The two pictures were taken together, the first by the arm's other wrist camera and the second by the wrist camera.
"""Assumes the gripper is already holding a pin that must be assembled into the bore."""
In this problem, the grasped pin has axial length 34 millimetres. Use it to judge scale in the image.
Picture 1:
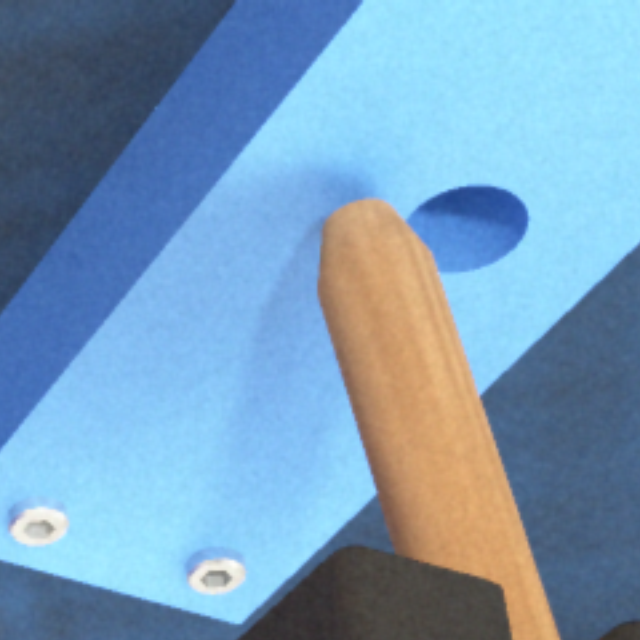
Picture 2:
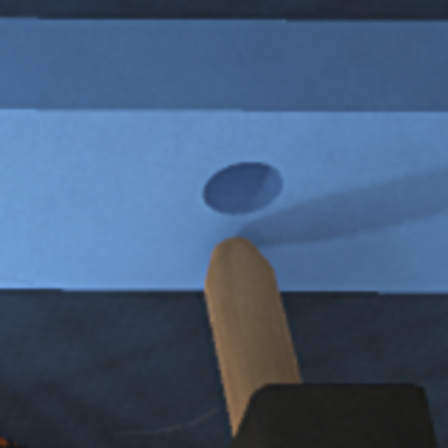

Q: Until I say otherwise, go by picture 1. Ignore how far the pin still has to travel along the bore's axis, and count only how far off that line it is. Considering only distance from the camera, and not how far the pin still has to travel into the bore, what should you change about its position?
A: Move it farther from the camera
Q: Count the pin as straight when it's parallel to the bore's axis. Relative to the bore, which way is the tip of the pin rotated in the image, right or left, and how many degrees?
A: Left, 7 degrees
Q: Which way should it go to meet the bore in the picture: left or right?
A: Right
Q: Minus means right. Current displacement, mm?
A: 5.6 mm
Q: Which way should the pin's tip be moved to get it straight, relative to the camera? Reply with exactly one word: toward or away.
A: away
